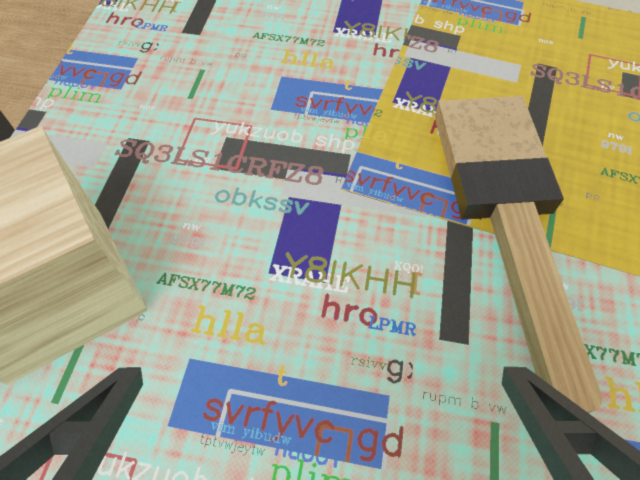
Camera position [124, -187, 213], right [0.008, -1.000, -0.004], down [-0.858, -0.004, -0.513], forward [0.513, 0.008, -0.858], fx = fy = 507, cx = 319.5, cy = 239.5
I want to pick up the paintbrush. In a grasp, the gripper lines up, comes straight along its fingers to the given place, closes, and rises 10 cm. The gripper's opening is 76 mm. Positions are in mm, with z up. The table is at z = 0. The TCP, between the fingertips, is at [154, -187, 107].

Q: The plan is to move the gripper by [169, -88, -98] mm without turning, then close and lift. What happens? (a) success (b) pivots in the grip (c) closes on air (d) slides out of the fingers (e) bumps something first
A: a

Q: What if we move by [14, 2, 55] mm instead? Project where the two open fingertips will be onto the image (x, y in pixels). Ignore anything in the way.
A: [19, 151] and [594, 149]

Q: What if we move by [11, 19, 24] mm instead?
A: [9, 277] and [429, 277]

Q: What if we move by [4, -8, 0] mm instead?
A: [181, 355] and [534, 354]
